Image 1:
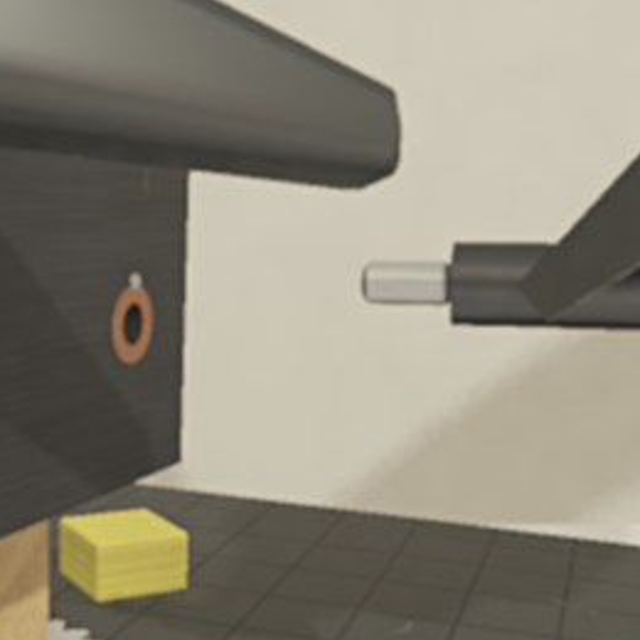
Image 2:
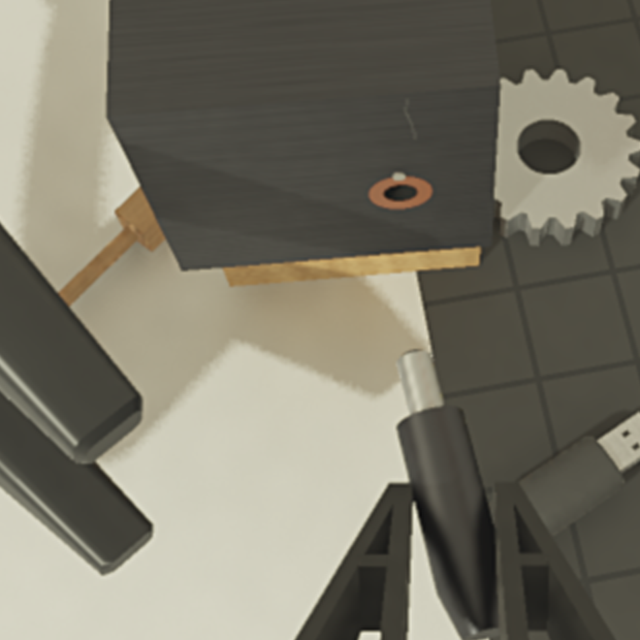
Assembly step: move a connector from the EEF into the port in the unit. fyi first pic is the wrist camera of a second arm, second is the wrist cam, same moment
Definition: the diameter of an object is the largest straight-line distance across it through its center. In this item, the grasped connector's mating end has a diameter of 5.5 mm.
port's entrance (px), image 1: (132, 324)
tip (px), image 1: (363, 282)
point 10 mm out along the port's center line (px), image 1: (198, 330)
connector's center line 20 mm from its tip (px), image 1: (528, 285)
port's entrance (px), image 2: (400, 192)
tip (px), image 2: (412, 354)
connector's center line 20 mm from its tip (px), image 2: (444, 477)
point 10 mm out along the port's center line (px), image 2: (404, 245)
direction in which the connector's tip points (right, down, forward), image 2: [-0.24, -0.88, 0.42]
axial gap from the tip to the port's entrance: 32.8 mm
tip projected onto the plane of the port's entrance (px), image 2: (397, 168)
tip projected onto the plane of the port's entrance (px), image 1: (133, 266)
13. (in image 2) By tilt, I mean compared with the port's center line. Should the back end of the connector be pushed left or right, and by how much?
Left, 9°
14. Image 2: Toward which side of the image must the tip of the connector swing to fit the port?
Right
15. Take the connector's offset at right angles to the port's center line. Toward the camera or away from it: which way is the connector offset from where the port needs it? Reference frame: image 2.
Toward
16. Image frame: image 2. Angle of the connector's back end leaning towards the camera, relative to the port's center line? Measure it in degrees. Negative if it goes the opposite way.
2
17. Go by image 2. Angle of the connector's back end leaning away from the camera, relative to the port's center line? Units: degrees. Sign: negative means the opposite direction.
-2
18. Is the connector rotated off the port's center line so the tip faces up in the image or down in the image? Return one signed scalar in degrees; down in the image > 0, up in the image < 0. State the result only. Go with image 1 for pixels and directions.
3
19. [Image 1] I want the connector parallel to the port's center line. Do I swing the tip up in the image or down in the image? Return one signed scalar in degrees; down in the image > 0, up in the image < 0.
-3
